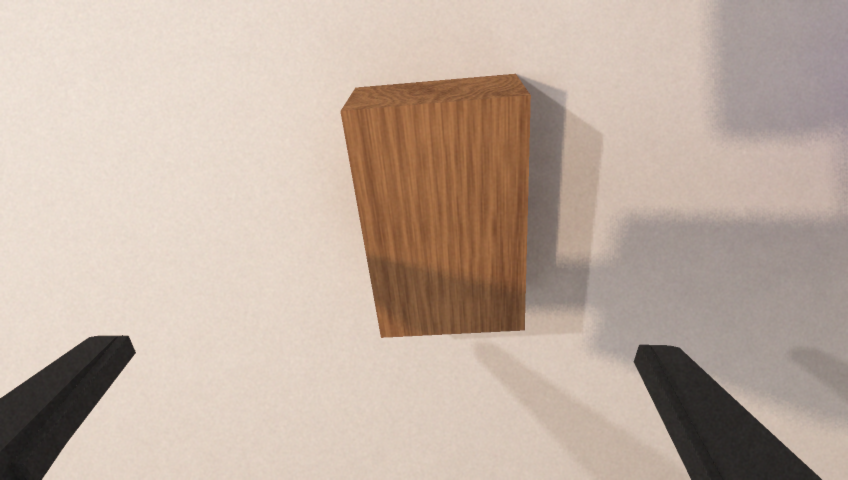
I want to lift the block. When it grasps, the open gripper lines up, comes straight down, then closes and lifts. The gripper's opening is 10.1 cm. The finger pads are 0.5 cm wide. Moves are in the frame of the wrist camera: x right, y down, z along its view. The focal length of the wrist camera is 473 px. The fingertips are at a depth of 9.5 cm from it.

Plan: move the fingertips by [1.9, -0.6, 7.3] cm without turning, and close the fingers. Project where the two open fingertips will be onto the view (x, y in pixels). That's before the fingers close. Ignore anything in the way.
[312, 282] and [595, 287]

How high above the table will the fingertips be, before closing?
1.5 cm

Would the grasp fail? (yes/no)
no
